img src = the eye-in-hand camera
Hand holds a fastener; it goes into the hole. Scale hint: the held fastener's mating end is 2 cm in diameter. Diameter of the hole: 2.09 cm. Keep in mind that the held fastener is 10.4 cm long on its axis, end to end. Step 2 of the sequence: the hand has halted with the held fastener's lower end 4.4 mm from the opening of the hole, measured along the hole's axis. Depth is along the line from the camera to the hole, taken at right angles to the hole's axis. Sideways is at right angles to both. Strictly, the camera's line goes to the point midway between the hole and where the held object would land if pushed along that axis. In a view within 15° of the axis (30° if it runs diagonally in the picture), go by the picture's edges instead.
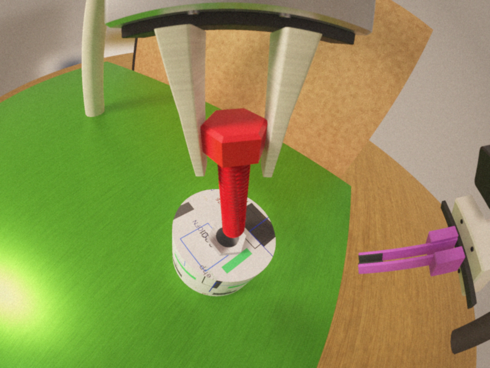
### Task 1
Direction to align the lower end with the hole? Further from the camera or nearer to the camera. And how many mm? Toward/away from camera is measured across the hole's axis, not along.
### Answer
Nearer, 8 mm
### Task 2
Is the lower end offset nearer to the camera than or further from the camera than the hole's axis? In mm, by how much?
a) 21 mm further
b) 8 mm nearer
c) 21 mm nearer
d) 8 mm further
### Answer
d
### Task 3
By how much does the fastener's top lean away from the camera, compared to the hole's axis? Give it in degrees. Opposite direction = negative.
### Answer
-7
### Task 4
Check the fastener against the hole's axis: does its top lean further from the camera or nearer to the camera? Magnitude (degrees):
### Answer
Nearer, 7°
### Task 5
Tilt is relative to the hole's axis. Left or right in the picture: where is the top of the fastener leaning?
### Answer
Left
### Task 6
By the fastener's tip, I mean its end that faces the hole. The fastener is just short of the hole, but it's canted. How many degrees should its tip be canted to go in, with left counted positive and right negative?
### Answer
+13°
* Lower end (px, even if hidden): (233, 228)
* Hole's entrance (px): (227, 236)
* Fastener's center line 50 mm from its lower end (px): (233, 191)
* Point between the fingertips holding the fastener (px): (233, 170)
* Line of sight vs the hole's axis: 31°
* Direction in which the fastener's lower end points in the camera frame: [-0.06, 0.68, 0.73]
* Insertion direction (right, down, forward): [-0.31, 0.67, 0.68]
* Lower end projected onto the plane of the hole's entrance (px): (232, 230)
